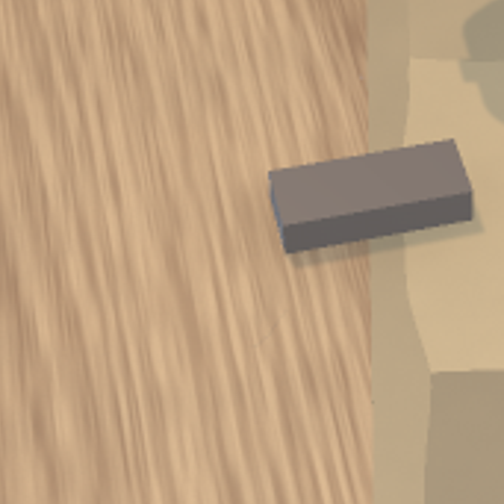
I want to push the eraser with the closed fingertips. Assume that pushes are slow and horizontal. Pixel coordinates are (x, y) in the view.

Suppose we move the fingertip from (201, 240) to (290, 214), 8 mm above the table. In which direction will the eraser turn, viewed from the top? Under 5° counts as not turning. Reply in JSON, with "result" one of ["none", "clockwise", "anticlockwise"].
{"result": "none"}
